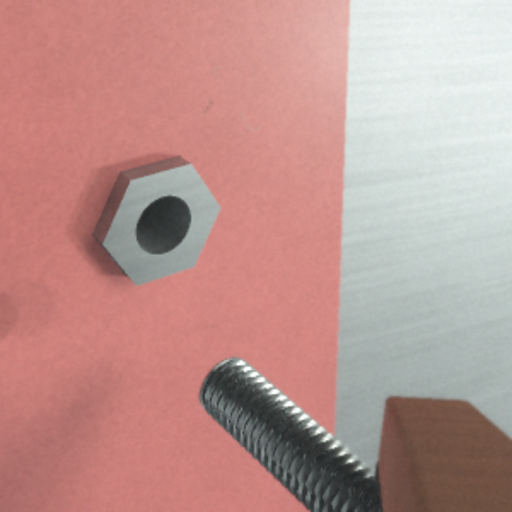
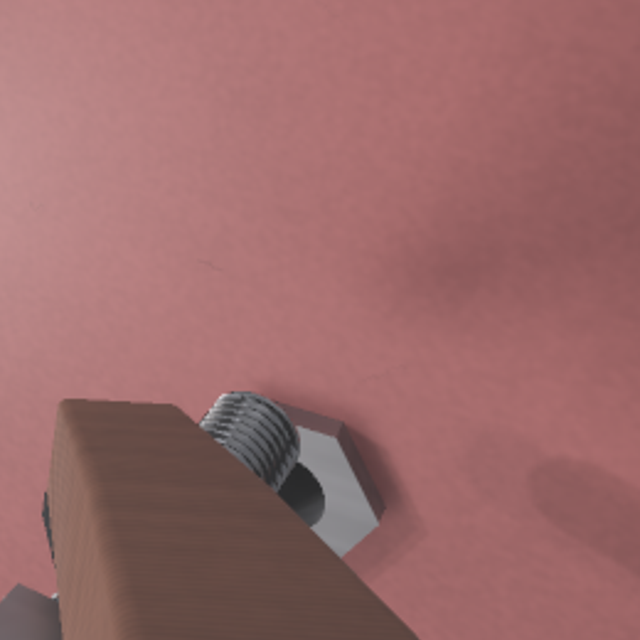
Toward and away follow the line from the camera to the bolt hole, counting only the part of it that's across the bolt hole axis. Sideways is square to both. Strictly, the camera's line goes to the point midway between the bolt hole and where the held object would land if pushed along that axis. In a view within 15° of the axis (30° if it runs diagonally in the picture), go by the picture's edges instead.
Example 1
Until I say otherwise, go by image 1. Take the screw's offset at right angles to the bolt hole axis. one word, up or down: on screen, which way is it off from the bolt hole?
down

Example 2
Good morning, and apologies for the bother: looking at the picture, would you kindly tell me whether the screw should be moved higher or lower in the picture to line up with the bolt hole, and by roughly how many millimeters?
Higher, by 7.4 mm

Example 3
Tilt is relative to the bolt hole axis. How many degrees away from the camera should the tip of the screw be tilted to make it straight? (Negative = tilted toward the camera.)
4°

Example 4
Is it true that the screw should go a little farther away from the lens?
No

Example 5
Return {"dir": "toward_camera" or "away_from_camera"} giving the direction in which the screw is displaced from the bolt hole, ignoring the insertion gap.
{"dir": "away_from_camera"}

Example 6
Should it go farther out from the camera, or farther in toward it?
Farther in toward the camera, 8.9 mm.
